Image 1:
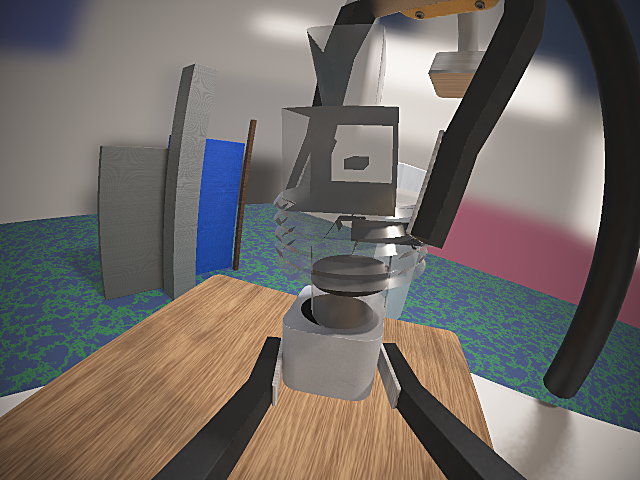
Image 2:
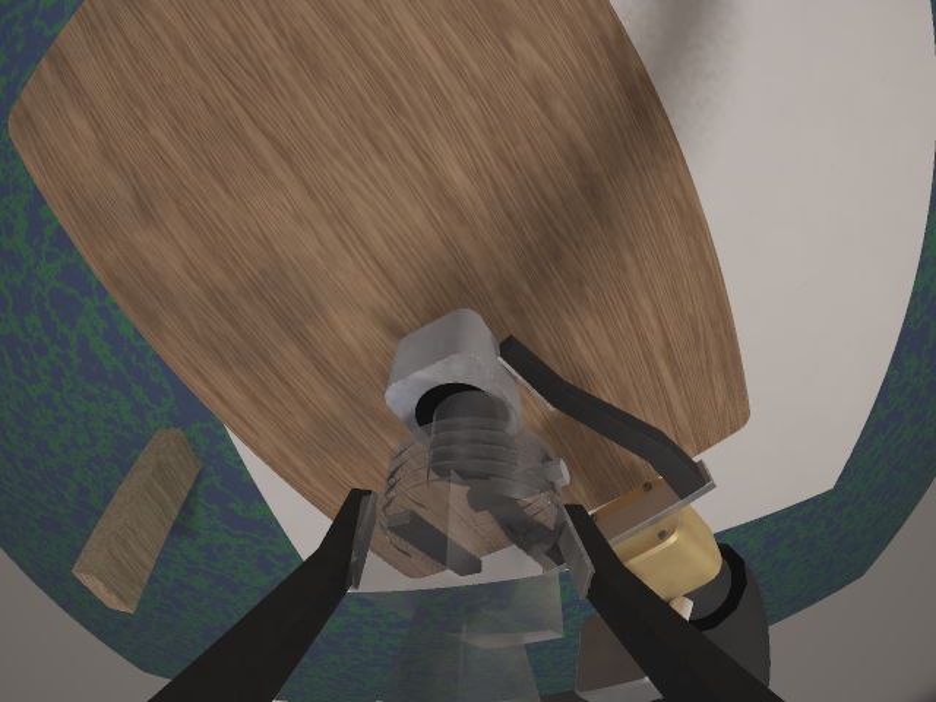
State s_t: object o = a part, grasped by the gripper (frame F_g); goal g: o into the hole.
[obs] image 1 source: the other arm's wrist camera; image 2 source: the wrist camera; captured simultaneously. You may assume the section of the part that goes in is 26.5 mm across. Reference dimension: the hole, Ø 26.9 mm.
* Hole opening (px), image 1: (337,309)
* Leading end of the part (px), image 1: (348,313)
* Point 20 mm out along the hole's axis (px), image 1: (342,259)
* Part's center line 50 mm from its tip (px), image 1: (353,169)
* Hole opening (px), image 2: (456,415)
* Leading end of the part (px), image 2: (474,418)
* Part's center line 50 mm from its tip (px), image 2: (471,563)
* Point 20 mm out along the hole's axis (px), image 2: (454,461)
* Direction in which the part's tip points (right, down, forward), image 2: [0.02, -0.62, 0.78]
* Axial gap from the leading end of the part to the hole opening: 1.1 mm
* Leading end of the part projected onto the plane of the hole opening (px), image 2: (474,416)
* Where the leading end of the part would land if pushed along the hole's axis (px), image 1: (348,316)
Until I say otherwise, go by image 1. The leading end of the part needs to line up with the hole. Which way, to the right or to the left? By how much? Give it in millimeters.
Left, 4.3 mm
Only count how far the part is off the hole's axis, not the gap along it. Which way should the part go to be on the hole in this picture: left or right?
left
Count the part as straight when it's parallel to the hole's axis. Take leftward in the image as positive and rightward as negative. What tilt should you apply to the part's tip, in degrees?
3°
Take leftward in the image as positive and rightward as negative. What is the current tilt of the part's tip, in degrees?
-3°
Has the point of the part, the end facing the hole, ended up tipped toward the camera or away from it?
Away from it
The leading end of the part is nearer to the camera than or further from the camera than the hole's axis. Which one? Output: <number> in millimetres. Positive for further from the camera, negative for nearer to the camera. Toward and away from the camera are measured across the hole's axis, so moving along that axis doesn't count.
-3.8
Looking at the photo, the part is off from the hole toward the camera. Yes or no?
Yes
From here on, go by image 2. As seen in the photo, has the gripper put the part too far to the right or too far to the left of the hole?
It has put it too far to the right.
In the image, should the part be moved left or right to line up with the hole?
Left
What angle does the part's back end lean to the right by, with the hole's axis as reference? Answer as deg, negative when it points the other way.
-1
